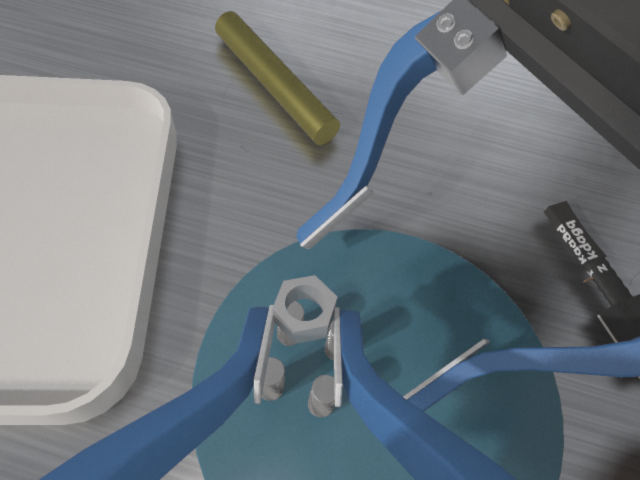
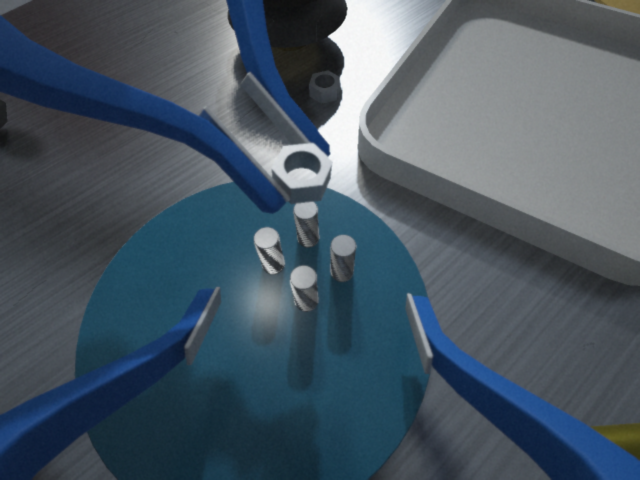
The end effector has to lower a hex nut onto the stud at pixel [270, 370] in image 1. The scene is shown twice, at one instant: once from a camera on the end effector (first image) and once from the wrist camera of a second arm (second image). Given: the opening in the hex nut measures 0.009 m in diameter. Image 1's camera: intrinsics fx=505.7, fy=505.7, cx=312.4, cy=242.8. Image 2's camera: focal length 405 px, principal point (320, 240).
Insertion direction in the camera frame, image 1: [-0.07, 0.50, 0.87]
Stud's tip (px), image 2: (305, 209)
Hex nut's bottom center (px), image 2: (302, 182)
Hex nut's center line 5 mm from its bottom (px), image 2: (302, 169)
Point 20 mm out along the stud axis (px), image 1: (270, 347)
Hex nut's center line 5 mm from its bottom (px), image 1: (305, 306)

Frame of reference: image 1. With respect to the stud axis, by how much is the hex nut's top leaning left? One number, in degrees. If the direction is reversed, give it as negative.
2.2

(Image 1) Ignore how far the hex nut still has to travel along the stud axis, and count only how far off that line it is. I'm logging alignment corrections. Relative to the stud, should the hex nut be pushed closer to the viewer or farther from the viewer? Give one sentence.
It should be pushed closer to the viewer.

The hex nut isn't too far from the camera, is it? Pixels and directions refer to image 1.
Yes, it is.
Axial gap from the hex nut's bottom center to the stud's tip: 26 mm
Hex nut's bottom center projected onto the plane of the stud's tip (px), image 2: (307, 234)

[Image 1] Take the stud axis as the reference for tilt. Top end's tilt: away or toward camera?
away

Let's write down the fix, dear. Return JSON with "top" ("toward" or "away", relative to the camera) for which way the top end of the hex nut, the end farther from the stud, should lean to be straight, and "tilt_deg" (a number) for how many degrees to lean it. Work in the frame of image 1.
{"top": "toward", "tilt_deg": 3.9}

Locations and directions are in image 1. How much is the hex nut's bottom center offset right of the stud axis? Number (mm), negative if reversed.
7

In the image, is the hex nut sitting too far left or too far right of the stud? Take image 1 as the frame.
Right
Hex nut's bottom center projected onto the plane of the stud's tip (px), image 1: (299, 350)
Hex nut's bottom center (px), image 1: (304, 316)

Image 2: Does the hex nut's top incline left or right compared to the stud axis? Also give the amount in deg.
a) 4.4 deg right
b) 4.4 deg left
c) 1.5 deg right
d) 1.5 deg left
a

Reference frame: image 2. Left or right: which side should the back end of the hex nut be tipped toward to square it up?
Left
